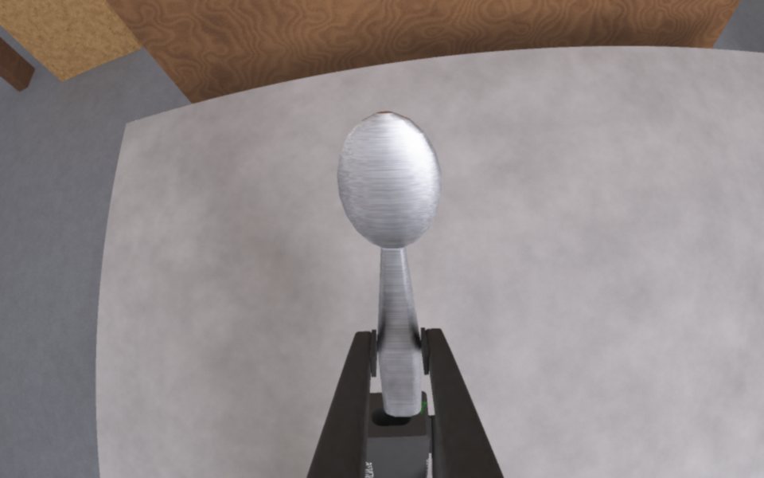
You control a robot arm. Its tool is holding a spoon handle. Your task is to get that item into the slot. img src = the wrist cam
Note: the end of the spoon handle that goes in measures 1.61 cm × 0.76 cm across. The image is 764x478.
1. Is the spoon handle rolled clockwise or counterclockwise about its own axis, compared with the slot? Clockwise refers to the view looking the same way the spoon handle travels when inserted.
Clockwise
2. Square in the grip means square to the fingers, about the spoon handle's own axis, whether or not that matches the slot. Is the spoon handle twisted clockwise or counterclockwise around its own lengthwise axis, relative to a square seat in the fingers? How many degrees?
Clockwise, 3 deg
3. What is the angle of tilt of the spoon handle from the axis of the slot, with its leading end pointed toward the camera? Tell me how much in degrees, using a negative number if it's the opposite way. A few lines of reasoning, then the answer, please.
Leading end at [402, 412]
50 mm back along its center line: [398, 339]
If it were straight, that would be at [400, 335]
The difference has a component of 3.6 px toward the camera
At about 2.04 px/mm, that's 3.6 / 2.04 = 1.8 mm
Its rear end leans asin(1.8 / 50) = 2° that way, so its leading end points away from the camera
Final answer: -2
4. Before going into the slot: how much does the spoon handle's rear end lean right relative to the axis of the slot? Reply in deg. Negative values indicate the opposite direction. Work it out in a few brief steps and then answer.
Leading end at [402, 412]
50 mm back along its center line: [398, 339]
If it were straight, that would be at [400, 335]
The difference has a component of 1.7 px left
At about 2.82 px/mm, that's 1.7 / 2.82 = 0.6 mm
Its rear end leans asin(0.6 / 50) = 1° that way, so its leading end points right
Final answer: -1
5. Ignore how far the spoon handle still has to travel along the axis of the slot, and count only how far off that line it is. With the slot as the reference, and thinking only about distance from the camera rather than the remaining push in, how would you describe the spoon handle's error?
Closer to the camera than the target
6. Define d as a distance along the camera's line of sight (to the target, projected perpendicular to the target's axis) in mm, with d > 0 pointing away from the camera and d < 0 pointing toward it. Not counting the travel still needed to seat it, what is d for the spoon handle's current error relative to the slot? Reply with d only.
-5.8
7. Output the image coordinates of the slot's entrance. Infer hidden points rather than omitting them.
[391, 416]
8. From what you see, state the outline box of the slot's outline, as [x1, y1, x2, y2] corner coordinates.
[371, 407, 411, 426]
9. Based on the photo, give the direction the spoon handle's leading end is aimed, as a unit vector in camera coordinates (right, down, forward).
[0.06, 0.81, 0.59]
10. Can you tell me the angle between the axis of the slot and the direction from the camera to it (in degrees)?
33 deg
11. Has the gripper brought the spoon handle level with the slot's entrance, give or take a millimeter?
No
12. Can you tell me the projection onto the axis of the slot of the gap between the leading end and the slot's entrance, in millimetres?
11.8 mm
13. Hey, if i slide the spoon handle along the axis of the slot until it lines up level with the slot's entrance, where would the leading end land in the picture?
[403, 426]
